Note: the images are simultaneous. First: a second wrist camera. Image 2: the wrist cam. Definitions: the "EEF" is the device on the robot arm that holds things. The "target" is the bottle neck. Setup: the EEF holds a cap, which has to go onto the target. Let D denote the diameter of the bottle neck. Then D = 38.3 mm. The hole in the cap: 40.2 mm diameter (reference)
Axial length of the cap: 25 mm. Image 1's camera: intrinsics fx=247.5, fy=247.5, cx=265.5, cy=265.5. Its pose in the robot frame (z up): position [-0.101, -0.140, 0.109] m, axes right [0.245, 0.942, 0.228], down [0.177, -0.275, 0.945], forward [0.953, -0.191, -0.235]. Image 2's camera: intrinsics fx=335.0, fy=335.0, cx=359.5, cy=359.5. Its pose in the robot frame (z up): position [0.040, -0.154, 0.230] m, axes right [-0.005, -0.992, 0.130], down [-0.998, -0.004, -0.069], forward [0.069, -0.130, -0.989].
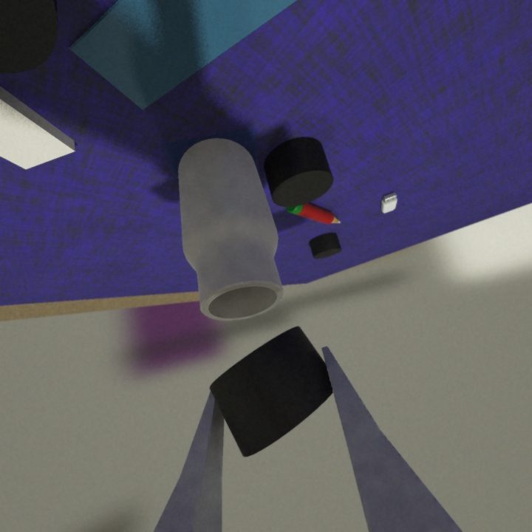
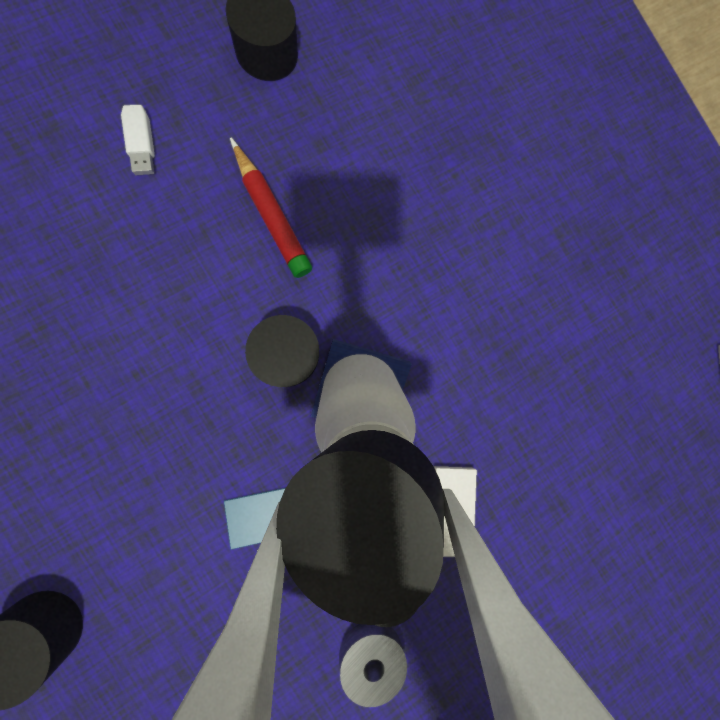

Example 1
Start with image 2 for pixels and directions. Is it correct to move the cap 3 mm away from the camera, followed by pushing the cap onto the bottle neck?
No. Tilt the cap's tail end 15° right and 15° away from the camera, pivoting on its leading end. Then make that move, and push it straight on.
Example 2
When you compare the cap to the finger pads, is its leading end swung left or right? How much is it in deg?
Right, 16°
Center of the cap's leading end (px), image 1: [256, 356]
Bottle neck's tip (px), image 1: [243, 304]
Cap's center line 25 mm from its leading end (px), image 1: [291, 414]
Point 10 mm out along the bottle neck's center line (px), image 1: [247, 324]
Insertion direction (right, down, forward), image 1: [-0.22, -0.82, 0.53]
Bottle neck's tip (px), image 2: [370, 467]
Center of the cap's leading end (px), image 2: [375, 496]
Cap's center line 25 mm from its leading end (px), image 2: [354, 536]
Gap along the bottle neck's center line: 23 mm
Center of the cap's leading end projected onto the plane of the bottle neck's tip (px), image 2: [370, 459]
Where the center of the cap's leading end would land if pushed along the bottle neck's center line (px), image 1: [246, 306]
